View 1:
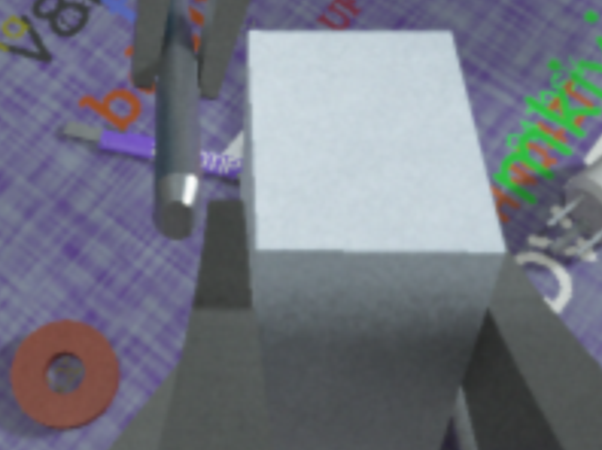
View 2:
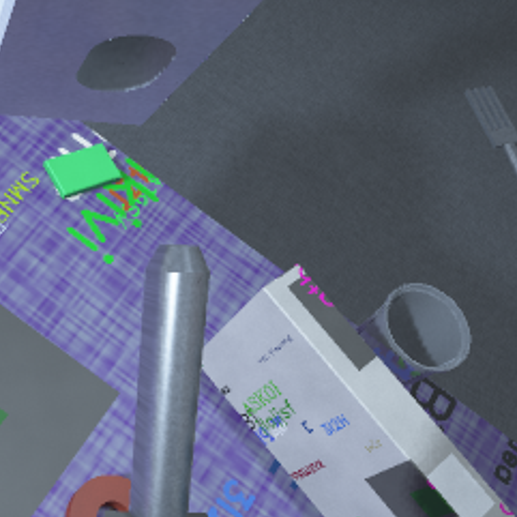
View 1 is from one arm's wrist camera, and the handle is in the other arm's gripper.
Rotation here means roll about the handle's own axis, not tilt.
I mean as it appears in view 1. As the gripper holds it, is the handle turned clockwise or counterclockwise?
counterclockwise
